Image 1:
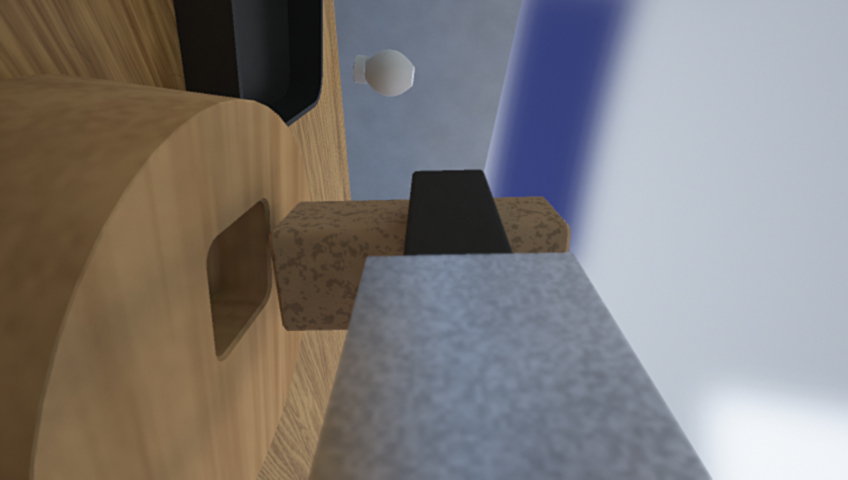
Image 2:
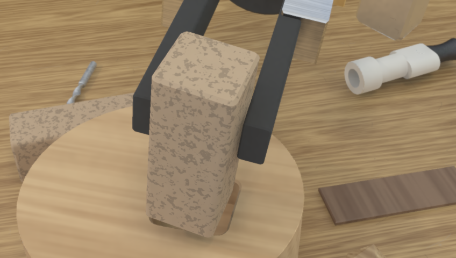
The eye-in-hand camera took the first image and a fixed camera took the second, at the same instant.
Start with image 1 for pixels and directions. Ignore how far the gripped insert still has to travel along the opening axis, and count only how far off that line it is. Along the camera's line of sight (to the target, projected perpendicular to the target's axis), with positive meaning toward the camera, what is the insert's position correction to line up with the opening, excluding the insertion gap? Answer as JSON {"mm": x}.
{"mm": 8.0}
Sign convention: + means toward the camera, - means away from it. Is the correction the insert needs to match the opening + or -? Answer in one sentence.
The correction is +.
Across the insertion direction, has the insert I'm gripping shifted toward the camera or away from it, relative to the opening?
It has shifted away from the camera.
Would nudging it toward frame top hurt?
Yes
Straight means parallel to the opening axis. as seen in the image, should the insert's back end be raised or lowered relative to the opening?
it should be lowered.
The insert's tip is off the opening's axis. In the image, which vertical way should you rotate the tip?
Up
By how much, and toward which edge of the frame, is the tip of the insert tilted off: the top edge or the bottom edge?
10° toward the bottom edge
